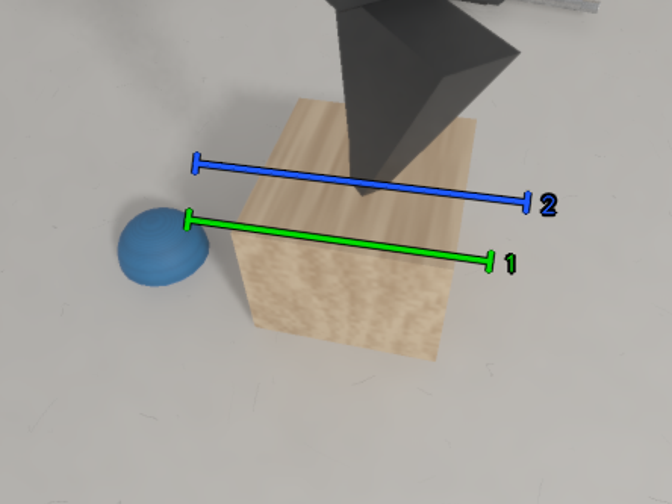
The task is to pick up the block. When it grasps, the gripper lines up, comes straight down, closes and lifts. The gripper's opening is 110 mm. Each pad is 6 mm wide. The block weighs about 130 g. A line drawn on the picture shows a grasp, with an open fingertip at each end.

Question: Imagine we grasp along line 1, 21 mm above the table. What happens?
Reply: It's held firmly, and lifts cleanly.
